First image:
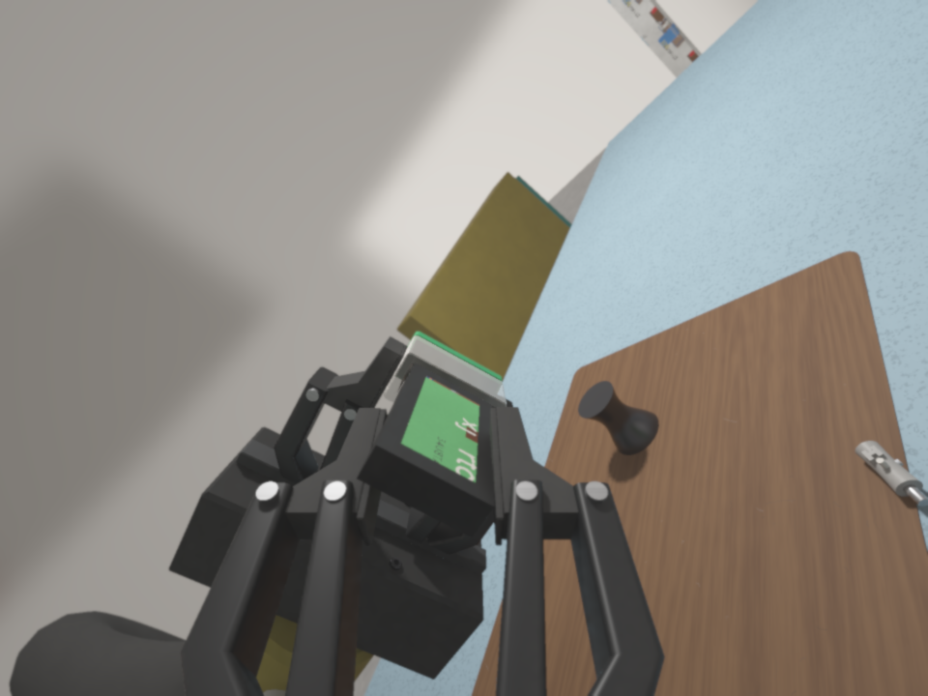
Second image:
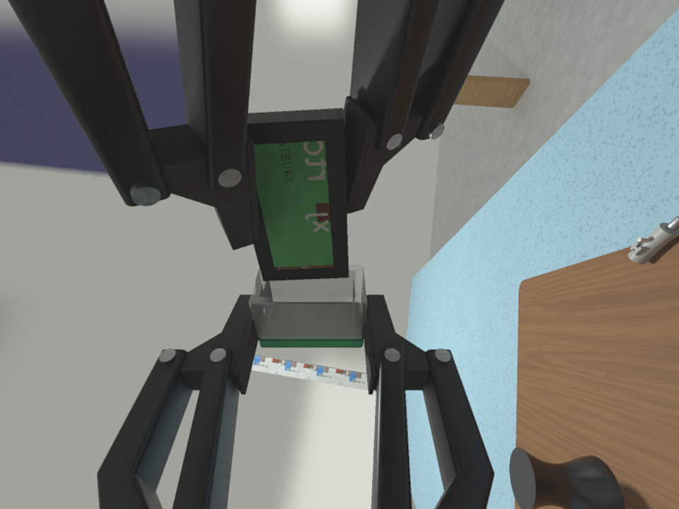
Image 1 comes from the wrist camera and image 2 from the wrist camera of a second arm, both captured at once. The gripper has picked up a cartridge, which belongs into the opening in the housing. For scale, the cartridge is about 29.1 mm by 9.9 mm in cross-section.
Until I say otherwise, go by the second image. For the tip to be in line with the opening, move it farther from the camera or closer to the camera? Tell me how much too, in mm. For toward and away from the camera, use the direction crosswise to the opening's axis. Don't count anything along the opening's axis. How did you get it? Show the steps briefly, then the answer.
The second image: tip at (307, 270), opening at (309, 282)
The first image: tip at (447, 396), opening at (445, 401)
Let g be the gap along the axis, d the offset away from the second image's camera, and s the offset to the right in the second image
s ≈ -0.6 mm
In the second image it looks 4.6 mm out along the axis: 0.73 g + 0.69 d = 4.6
In the first image it looks -1.7 mm out along the axis: 0.45 g - 0.86 d + 0.25 s = -1.7
Solving: g = 3.1 mm, d = 3.4 mm
Answer: Closer, 3.4 mm
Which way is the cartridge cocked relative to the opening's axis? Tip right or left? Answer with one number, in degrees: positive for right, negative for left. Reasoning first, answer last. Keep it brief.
Tip at (307, 270)
50 mm back along its center line: (285, 119)
If it were straight, that would be at (295, 119)
The difference has a component of 9.8 px left
At about 4.03 px/mm, that's 9.8 / 4.03 = 2.4 mm
Its tail end leans asin(2.4 / 50) = 3° that way, so its tip points right
Answer: +3
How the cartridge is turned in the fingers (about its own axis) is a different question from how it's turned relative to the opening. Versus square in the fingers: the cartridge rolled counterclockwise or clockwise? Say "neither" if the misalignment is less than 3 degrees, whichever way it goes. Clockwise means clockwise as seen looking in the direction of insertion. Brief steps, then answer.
Across its tip, its midline runs from (265, 271) to (348, 268)
Square in the fingers, that would run from (267, 286) to (342, 255)
So it's rolled about 31° clockwise
Answer: Clockwise
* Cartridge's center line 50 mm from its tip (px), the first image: (425, 490)
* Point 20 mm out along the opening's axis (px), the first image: (441, 431)
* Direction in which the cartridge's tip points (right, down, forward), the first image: [0.06, -0.31, 0.95]
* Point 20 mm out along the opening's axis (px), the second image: (306, 235)
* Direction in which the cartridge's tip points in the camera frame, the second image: [0.05, 0.78, 0.62]
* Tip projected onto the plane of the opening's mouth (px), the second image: (307, 276)
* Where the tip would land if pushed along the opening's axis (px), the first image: (447, 392)
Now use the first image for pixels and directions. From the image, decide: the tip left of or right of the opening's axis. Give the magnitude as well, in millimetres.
Right, 0.4 mm
